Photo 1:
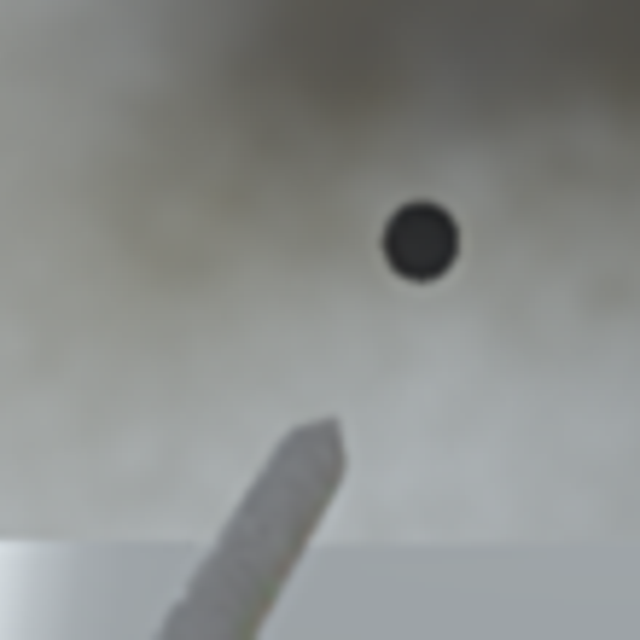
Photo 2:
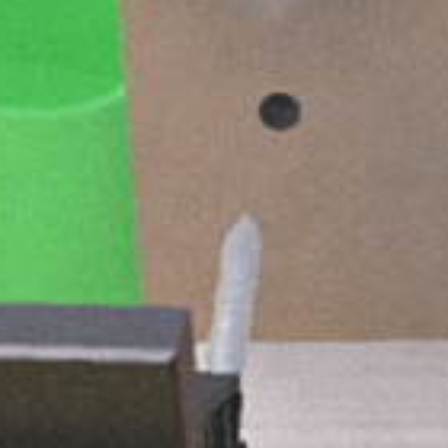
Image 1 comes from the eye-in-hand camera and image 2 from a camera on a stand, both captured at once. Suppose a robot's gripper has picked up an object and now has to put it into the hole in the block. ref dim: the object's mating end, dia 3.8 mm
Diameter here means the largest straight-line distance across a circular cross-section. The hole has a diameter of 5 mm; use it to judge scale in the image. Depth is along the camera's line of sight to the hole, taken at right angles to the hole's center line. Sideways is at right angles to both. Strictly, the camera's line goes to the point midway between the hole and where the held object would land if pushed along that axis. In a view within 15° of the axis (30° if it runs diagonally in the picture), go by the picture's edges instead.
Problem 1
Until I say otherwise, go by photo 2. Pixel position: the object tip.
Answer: (246, 217)
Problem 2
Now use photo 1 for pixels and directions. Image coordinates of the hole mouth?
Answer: (421, 241)
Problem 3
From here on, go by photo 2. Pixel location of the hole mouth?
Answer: (279, 111)
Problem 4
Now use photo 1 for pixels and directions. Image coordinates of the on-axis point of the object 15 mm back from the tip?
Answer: (260, 545)
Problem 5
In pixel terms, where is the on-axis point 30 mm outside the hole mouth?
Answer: (333, 417)
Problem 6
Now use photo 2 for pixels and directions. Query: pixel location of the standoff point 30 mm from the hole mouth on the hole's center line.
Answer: (264, 254)
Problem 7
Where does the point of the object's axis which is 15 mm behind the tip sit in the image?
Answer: (236, 290)
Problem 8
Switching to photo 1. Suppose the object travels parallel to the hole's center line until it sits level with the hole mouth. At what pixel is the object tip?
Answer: (405, 278)
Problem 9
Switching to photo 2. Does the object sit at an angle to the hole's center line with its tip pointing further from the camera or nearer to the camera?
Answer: Further
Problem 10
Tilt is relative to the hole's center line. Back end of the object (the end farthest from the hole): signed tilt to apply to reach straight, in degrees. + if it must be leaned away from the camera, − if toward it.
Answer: 2°
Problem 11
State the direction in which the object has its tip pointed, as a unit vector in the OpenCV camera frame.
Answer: [0.05, -0.34, 0.94]
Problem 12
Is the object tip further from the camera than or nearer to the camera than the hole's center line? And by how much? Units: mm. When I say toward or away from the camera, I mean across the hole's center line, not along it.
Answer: 0.7 mm nearer
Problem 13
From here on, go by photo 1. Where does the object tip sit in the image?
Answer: (334, 421)
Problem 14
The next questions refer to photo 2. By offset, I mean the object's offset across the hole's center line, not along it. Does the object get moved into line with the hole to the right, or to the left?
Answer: right
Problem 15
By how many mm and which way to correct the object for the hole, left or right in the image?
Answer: 2.3 mm right
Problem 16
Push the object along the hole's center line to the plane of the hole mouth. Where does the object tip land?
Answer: (260, 104)
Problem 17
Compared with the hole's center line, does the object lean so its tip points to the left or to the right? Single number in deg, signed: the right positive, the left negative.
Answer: 1
